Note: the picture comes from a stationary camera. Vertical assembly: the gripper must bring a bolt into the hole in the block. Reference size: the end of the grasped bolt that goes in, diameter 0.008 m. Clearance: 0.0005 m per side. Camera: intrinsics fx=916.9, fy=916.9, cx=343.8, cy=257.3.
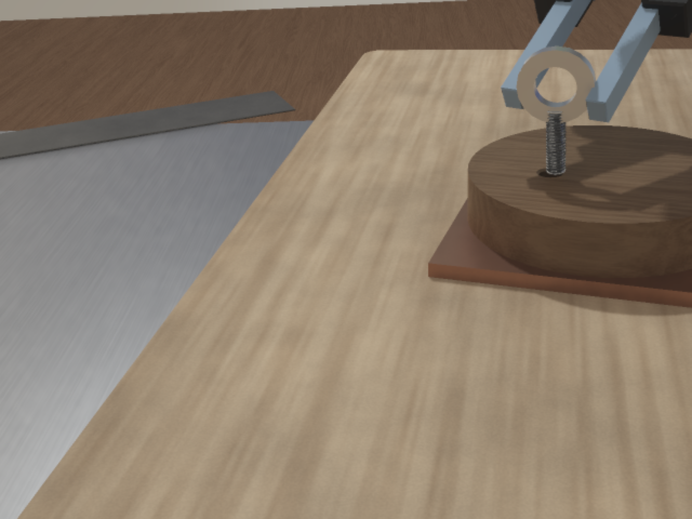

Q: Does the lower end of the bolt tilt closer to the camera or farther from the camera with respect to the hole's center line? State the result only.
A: Farther
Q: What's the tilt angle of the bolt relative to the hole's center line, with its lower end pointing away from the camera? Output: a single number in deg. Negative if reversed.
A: +5.4
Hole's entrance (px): (549, 172)
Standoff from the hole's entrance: 1 mm
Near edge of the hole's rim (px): (549, 176)
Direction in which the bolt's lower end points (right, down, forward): [0.12, 0.85, 0.52]
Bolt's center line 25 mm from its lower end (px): (555, 114)
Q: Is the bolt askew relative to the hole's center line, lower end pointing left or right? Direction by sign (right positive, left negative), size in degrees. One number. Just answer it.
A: +2.6
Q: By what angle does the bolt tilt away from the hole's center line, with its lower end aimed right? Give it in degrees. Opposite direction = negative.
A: +2.6
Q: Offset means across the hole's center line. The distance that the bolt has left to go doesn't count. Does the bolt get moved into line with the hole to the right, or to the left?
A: left
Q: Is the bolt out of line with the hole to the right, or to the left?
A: right
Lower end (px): (555, 171)
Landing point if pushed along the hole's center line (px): (555, 173)
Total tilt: 6.0 degrees
